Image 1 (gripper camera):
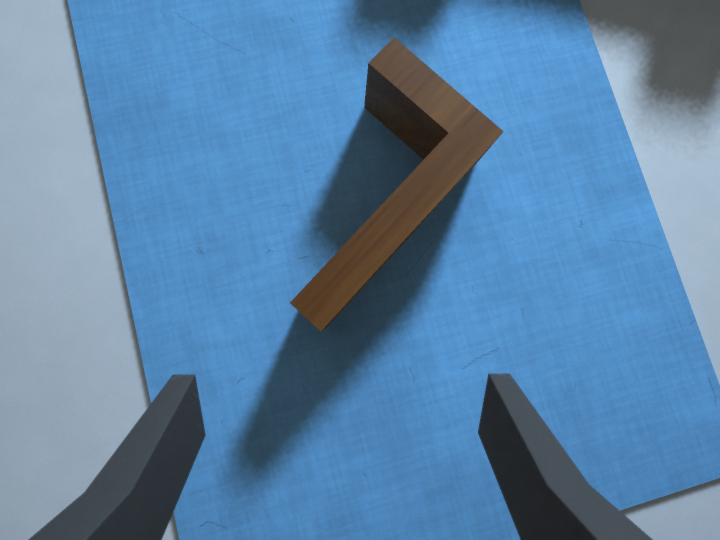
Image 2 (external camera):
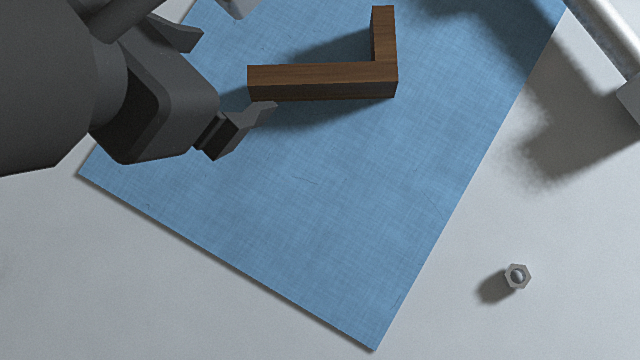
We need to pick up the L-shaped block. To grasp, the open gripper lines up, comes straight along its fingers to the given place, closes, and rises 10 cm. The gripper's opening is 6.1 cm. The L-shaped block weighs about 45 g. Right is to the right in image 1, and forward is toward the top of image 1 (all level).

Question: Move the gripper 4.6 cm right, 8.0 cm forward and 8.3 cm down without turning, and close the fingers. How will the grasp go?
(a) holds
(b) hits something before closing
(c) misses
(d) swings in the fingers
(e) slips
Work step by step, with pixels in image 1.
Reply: Open fingertips: [380, 181] and [514, 183]
Their height above the table: 0.6 cm
Way in: a finger hits the L-shaped block at [386, 220].
Answer: b

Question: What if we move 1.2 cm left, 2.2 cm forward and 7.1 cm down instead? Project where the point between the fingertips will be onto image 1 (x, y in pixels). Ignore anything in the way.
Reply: [313, 310]

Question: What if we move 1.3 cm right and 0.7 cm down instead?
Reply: [400, 398]

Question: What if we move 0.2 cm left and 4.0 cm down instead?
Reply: [336, 378]

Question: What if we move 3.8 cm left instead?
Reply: [162, 406]
